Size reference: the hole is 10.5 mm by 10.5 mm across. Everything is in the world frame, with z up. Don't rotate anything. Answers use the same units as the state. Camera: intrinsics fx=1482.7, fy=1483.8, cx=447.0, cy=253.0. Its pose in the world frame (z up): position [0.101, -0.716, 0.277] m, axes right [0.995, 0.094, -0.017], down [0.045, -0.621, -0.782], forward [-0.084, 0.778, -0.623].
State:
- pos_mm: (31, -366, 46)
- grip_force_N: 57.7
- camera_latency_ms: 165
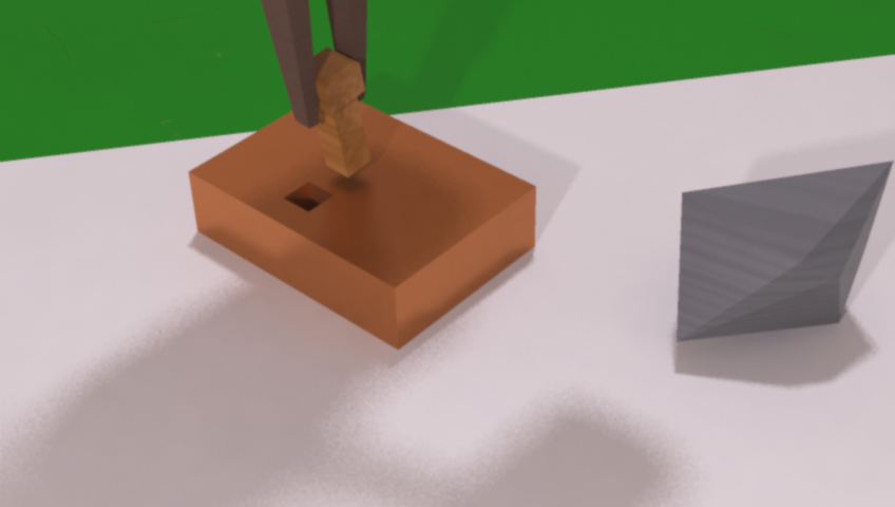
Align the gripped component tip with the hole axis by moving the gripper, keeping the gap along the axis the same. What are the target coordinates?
(21, -379, 46)
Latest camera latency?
165 ms
